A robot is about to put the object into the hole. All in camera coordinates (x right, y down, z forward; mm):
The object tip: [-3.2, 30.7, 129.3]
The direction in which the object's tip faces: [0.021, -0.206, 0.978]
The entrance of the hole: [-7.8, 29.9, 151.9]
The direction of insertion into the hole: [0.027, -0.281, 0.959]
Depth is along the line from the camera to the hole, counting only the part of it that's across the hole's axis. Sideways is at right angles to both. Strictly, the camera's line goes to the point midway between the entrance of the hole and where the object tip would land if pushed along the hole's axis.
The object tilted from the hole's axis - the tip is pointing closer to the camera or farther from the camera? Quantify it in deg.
farther, 4.4°
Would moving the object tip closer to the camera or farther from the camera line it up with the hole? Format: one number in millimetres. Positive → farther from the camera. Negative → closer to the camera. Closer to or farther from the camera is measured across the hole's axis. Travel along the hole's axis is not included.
6.2
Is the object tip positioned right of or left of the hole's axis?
right
